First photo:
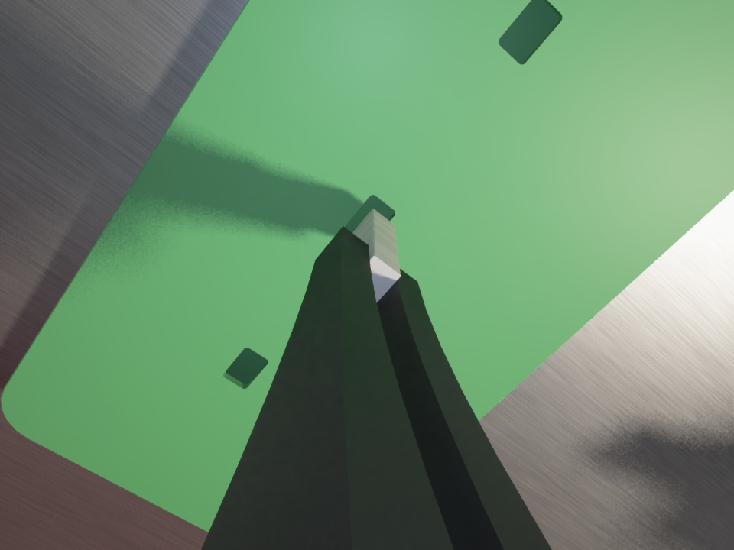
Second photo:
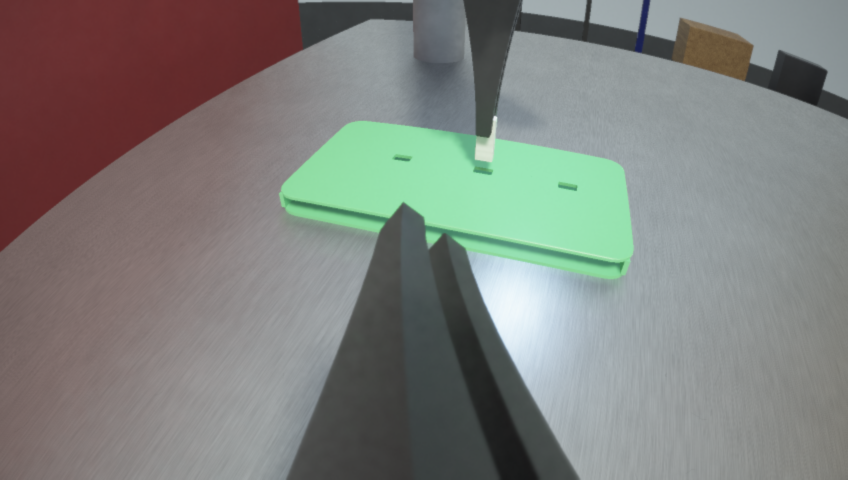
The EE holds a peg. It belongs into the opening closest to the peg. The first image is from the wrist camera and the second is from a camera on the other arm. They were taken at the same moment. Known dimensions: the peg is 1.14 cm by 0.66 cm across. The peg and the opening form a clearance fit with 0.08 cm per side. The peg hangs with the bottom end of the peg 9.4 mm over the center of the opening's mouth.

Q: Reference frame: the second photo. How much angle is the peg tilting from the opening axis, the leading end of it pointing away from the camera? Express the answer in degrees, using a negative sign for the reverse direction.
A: 0
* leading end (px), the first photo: (368, 234)
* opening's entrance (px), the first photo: (368, 222)
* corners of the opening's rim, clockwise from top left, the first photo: (372, 193), (397, 212), (365, 249), (340, 231)
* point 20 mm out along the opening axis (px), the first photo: (369, 250)
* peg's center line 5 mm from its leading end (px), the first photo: (368, 241)
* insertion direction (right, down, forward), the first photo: [0.00, -0.41, 0.91]
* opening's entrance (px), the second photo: (483, 170)
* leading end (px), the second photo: (484, 158)
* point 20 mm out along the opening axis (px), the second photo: (485, 144)
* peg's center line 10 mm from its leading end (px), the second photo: (485, 144)
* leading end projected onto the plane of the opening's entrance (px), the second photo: (483, 170)
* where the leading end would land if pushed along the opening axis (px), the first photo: (368, 221)
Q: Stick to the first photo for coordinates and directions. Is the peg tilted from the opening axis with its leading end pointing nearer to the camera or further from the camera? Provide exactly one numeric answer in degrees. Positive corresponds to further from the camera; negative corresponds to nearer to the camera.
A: 0
